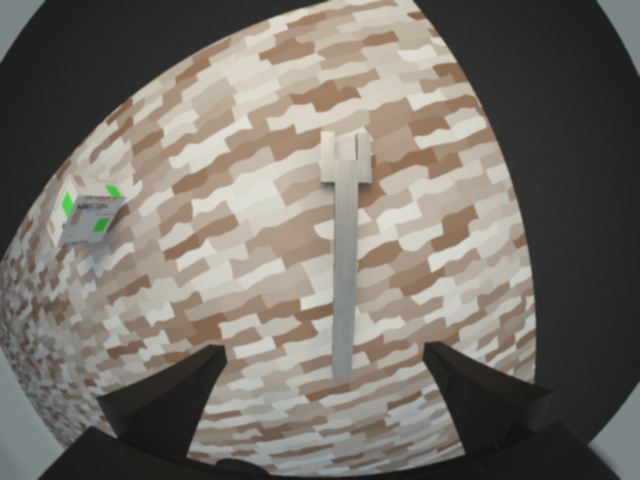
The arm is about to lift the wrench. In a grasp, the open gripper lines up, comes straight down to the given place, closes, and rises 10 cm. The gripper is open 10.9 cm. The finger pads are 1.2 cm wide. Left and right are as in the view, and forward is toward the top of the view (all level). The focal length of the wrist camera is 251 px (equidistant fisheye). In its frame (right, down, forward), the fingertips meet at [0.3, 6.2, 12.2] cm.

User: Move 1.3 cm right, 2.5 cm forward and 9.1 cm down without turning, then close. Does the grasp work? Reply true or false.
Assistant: true

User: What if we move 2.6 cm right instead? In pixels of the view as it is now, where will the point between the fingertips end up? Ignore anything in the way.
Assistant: [373, 356]

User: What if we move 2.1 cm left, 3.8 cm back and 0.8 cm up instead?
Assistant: [287, 416]

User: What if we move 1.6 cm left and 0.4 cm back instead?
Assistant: [295, 363]

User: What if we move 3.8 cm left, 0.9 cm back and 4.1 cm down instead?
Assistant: [270, 335]

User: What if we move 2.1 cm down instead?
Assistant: [323, 339]

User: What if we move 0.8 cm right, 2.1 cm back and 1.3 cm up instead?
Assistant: [340, 402]

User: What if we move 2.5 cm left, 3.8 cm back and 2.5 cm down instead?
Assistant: [287, 383]

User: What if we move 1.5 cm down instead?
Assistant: [324, 344]
